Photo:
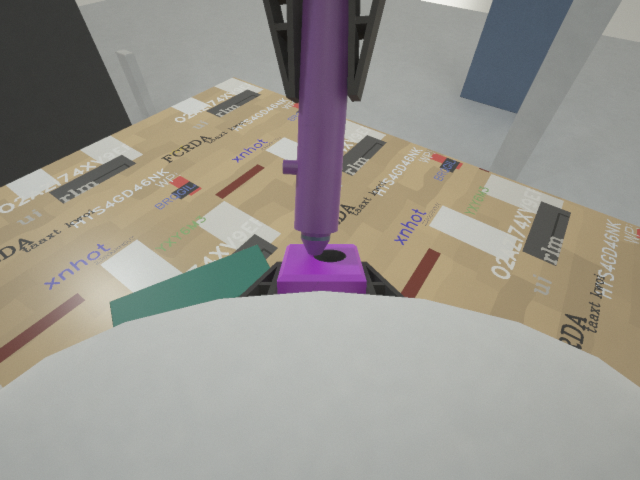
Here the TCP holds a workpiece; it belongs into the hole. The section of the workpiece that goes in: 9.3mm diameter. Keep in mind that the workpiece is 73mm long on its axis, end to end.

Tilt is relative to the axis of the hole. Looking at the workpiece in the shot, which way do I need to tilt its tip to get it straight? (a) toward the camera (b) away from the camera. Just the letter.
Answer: b

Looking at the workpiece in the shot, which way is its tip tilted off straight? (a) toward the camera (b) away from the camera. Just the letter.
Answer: a

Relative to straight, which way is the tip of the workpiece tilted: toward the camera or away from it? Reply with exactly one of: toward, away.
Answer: toward

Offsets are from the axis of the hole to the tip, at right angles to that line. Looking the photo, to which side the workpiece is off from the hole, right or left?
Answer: Left

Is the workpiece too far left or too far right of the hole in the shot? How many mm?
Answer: Left, 4.8 mm

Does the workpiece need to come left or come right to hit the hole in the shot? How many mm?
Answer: Right, 4.8 mm

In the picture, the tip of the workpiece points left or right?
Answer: left
